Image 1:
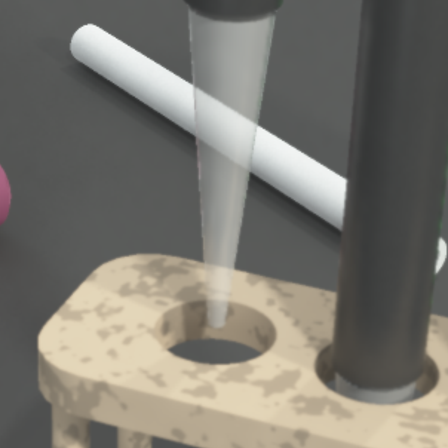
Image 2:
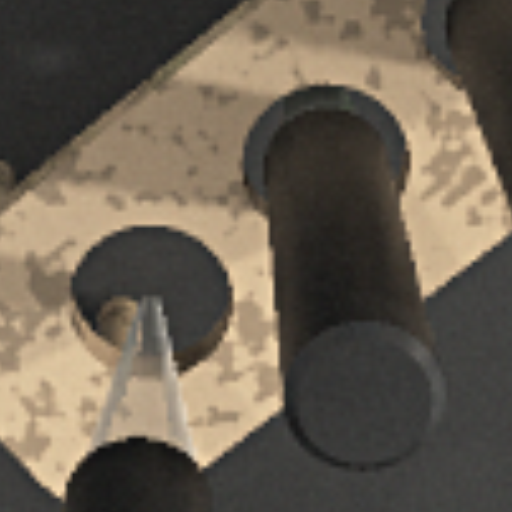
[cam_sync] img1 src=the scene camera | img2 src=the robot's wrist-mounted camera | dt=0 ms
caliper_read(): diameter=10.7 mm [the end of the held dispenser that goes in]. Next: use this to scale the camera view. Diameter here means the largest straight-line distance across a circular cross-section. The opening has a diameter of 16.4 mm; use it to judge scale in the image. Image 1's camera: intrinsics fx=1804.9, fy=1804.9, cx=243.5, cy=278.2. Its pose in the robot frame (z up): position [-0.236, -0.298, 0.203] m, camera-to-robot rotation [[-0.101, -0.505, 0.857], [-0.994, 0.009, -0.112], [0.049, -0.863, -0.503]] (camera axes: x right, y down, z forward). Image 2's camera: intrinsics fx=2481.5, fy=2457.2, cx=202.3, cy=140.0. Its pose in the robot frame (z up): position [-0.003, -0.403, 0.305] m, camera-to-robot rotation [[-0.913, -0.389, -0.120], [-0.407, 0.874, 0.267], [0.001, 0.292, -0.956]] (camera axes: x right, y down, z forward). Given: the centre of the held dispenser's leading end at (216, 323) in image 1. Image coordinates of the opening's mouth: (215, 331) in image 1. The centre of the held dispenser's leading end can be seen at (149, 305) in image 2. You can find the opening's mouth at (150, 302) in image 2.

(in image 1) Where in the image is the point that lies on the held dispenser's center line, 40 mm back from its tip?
(230, 43)
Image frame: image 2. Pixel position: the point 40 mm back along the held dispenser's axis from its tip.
(140, 475)
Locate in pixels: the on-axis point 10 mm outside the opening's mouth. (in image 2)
(148, 339)
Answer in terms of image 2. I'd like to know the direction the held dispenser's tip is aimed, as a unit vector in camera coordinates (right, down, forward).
[0.00, -0.29, 0.96]
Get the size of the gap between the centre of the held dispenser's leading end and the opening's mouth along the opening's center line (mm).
1.2 mm
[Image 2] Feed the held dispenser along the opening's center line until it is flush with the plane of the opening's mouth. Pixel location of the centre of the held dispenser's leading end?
(149, 301)
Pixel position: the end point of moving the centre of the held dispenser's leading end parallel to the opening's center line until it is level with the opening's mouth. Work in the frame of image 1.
(216, 331)
